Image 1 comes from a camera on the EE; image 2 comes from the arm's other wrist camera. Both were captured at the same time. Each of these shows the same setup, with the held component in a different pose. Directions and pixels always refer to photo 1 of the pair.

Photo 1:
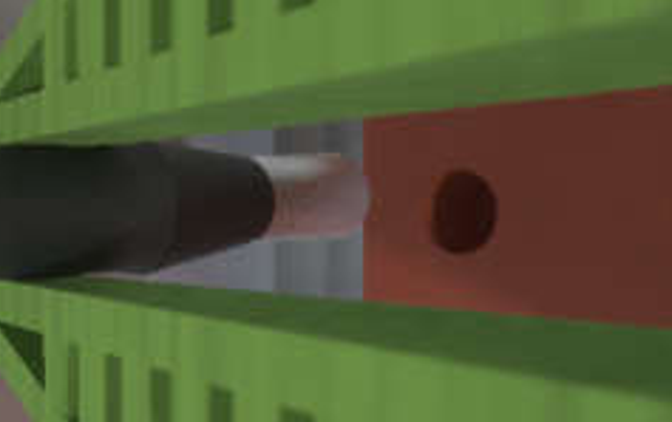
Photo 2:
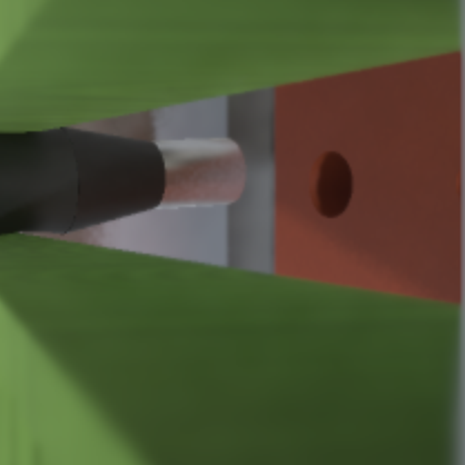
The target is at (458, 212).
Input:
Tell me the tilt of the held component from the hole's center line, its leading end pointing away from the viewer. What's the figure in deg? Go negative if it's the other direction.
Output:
-0.5

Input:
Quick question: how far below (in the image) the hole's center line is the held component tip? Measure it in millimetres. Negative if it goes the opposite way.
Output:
-2

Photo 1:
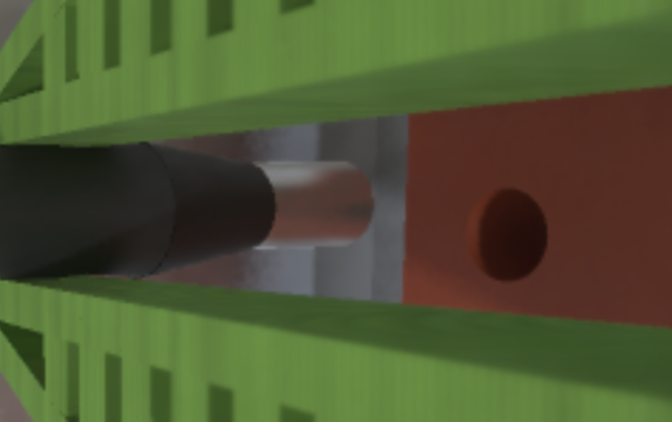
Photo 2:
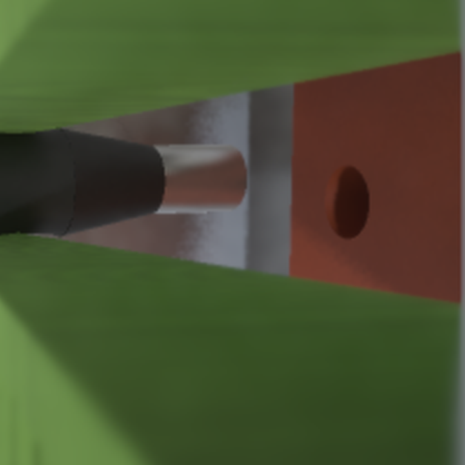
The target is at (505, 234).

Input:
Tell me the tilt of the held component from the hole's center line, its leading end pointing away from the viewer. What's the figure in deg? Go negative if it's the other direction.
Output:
+2.5

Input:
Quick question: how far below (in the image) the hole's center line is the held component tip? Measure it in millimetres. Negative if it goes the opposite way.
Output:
-3

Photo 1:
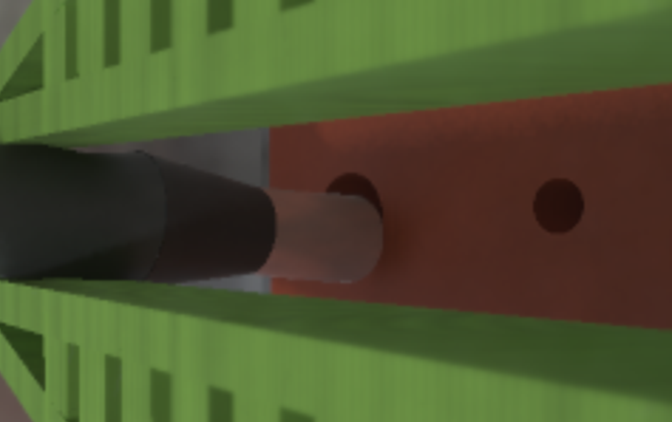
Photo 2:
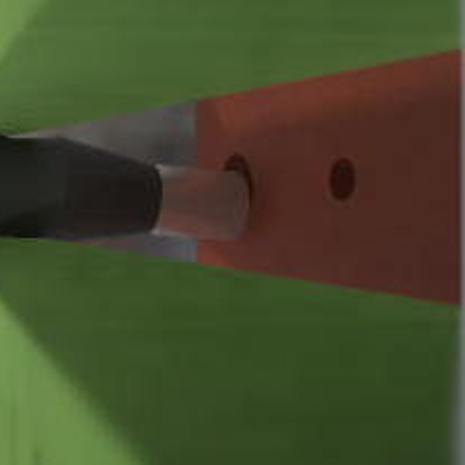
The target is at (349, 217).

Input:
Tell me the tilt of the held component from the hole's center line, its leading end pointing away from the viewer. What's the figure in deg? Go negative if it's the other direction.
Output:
-1.4

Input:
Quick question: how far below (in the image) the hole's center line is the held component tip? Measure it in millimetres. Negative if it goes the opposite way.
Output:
+2

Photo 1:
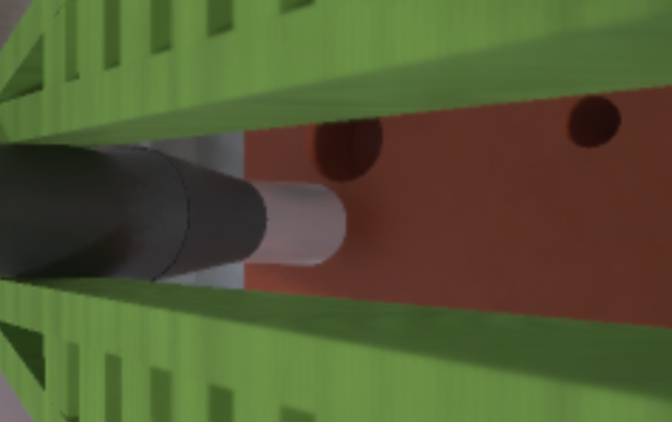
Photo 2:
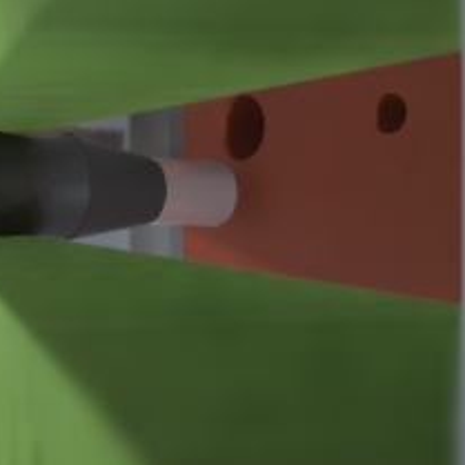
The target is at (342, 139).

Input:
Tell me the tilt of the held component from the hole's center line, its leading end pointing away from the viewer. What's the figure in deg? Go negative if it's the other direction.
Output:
-2.0

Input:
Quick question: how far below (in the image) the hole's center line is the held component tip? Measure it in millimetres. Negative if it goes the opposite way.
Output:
+8
